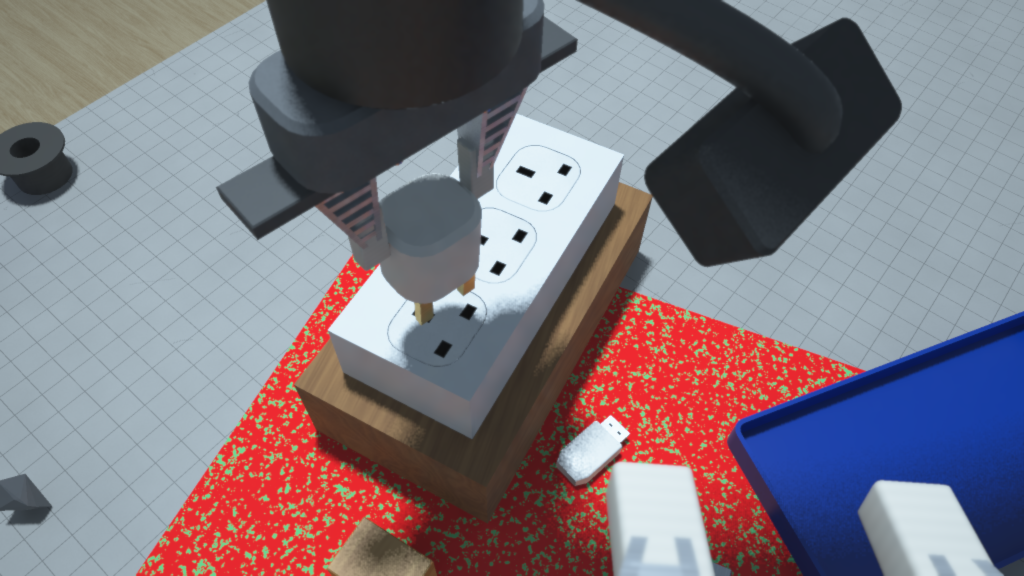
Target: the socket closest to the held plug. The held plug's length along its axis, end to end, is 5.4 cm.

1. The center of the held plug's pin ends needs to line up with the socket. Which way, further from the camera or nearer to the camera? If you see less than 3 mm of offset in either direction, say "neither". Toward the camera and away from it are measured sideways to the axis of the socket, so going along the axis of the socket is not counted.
neither
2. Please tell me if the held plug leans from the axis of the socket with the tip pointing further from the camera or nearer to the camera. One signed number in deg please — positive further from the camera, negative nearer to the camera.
+2
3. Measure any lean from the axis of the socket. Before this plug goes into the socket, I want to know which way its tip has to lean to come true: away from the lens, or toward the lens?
Toward the lens
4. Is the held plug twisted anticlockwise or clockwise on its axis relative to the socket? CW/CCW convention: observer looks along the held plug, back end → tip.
clockwise
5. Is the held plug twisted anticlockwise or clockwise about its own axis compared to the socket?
clockwise
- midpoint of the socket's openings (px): (437, 321)
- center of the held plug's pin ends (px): (431, 289)
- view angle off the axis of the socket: 32°
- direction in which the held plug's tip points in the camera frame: [-0.07, 0.54, 0.84]
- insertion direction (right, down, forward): [-0.01, 0.56, 0.83]
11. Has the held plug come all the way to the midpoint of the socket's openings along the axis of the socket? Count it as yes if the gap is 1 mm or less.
no
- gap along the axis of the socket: 25 mm
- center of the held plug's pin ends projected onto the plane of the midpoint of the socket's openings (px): (435, 320)
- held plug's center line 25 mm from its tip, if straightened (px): (426, 253)
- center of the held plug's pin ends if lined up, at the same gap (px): (433, 289)
